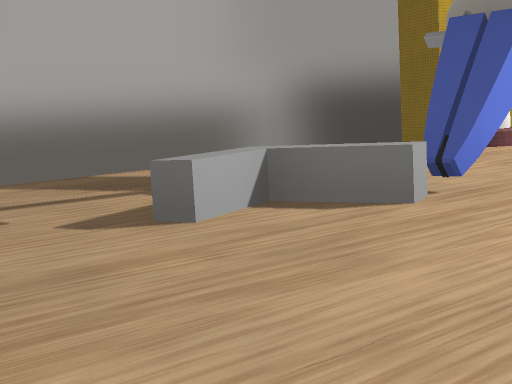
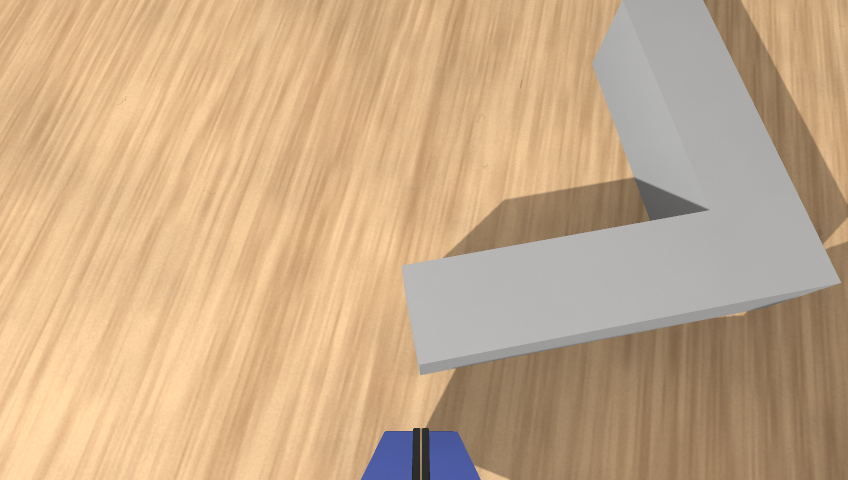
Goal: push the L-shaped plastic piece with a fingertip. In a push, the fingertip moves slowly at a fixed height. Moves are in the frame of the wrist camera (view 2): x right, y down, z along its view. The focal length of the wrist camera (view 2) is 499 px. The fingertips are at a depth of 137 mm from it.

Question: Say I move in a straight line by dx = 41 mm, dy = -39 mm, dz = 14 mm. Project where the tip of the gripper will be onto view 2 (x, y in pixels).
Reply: (557, 297)

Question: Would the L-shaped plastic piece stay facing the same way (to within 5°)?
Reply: No
